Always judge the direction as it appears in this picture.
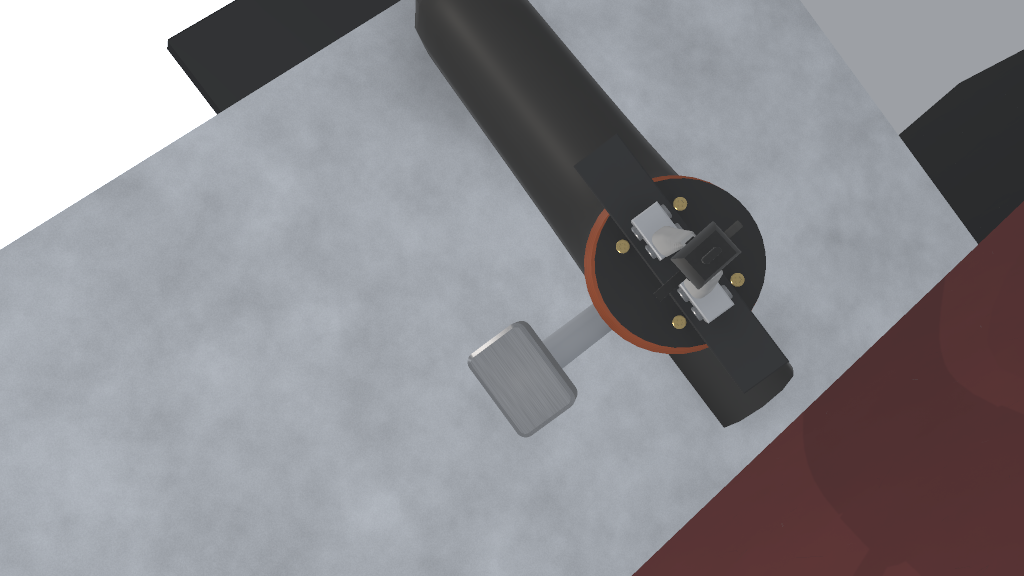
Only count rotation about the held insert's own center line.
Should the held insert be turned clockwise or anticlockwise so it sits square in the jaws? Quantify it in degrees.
Clockwise, 5 degrees
